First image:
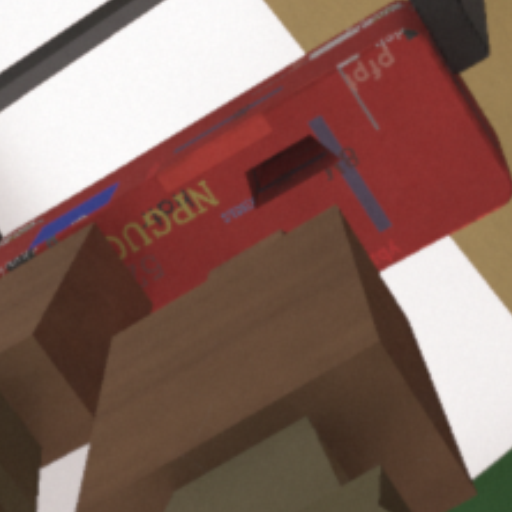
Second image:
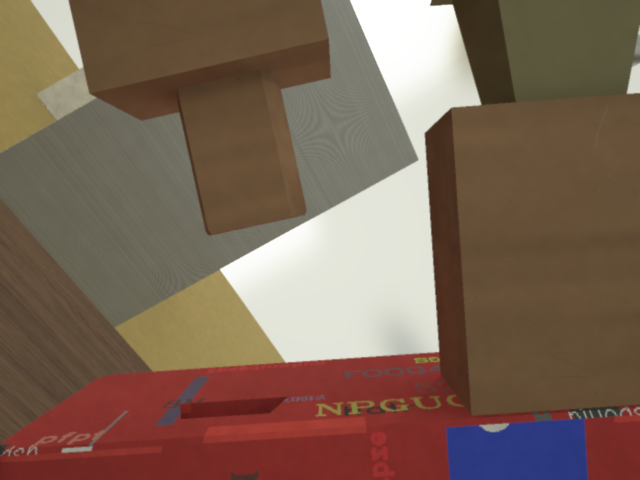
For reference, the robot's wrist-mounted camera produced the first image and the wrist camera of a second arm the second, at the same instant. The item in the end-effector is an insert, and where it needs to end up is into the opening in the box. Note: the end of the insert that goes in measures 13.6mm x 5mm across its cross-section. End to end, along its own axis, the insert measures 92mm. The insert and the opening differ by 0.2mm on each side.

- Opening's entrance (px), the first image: (287, 169)
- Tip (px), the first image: (255, 266)
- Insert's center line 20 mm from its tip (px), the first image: (261, 336)
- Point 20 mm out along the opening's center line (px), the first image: (277, 227)
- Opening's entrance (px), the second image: (229, 407)
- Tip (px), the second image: (253, 225)
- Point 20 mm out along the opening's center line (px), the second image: (217, 245)
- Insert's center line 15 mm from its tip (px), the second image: (228, 108)
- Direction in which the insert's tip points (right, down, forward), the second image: [0.21, 0.98, 0.03]
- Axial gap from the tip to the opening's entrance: 22.1 mm
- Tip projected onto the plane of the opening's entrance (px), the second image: (267, 399)
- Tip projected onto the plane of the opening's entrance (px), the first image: (269, 197)
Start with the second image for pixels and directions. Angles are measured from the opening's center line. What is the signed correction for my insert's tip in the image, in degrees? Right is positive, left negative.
-7.7°
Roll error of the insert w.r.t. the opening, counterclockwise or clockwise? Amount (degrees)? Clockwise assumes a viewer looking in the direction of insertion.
Clockwise, 1.1°
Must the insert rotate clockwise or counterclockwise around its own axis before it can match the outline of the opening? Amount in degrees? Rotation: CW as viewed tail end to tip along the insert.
Counterclockwise, 1.1°
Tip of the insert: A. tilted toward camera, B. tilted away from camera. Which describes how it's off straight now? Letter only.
A
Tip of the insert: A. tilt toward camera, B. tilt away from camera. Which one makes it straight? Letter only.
B
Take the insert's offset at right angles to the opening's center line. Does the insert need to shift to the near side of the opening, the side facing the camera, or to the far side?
near
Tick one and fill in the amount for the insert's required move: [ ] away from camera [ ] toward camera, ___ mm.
Toward camera, 1.4 mm
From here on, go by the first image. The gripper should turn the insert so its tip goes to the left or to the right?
So the tip goes to the right.
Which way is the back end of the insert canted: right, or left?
It's canted right.
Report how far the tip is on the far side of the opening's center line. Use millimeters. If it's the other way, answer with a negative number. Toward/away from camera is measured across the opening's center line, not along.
4.5
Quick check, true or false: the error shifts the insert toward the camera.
False
